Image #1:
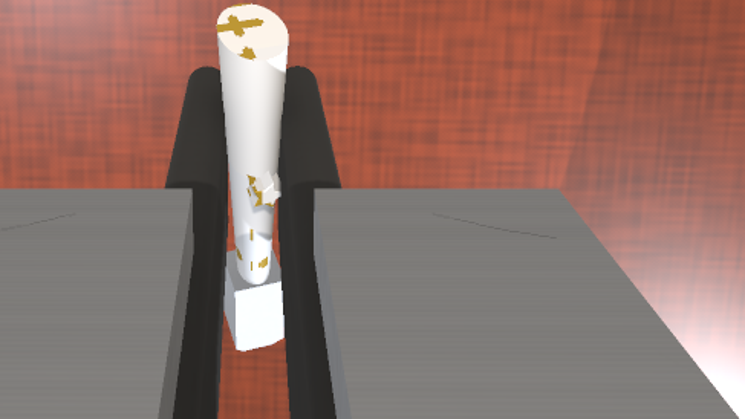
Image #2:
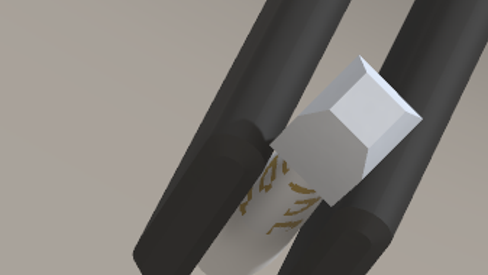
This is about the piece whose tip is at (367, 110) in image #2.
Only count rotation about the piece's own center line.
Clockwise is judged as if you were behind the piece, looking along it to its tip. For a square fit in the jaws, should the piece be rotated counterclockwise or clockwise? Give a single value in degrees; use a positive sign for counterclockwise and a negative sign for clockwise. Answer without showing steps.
-16

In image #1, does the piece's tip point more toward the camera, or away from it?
Away

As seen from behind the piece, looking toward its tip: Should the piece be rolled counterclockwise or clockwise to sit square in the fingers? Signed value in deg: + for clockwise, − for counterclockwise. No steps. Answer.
16

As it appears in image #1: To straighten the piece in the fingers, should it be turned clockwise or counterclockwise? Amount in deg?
Clockwise, 16 degrees

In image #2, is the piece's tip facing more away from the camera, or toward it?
Toward
